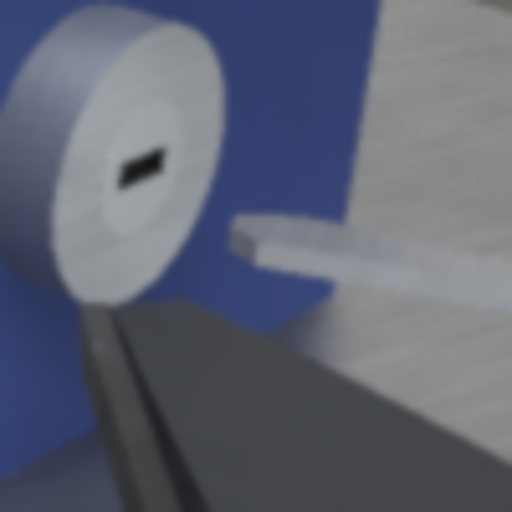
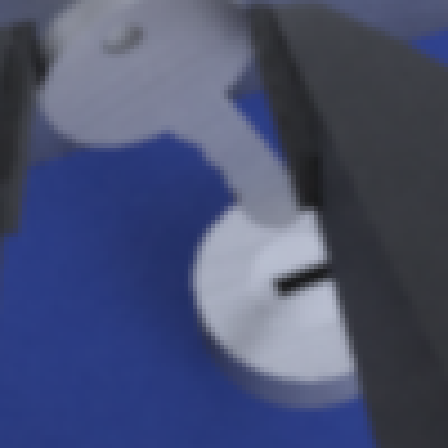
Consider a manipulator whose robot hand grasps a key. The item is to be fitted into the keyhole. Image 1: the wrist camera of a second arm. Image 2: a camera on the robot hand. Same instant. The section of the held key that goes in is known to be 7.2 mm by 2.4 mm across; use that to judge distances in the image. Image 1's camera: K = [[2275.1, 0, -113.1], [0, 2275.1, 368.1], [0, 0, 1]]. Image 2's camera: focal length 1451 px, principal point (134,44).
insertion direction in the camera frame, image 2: [0.06, 0.61, 0.79]
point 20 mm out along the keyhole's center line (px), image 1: (324,231)
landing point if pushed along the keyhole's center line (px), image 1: (143,200)
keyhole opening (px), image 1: (141,168)
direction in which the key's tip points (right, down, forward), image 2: [0.40, 0.45, 0.80]
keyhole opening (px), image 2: (303,279)
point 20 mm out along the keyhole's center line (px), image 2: (308,196)
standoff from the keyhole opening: 10 mm
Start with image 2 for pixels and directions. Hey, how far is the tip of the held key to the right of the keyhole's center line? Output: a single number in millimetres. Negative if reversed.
-2
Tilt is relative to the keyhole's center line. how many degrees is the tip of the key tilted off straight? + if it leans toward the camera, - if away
-10°
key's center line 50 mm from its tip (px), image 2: (121,33)
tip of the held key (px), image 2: (286,218)
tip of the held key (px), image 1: (232,232)
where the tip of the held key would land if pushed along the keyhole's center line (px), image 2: (285,258)
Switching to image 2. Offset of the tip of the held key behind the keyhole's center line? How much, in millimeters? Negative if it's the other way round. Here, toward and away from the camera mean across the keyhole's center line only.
3
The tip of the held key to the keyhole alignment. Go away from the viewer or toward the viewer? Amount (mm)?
toward, 3 mm
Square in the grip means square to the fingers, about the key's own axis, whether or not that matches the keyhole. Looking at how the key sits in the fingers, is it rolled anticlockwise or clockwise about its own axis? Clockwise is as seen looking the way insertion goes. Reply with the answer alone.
anticlockwise
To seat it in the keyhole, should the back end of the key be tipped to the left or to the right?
right
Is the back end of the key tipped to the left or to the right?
left
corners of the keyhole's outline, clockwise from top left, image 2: (271,279), (326,260), (335,278), (279,298)
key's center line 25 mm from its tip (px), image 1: (505,280)
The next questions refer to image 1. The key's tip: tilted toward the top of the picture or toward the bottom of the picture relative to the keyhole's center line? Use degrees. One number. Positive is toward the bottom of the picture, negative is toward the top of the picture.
9
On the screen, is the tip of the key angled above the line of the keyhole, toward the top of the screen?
No
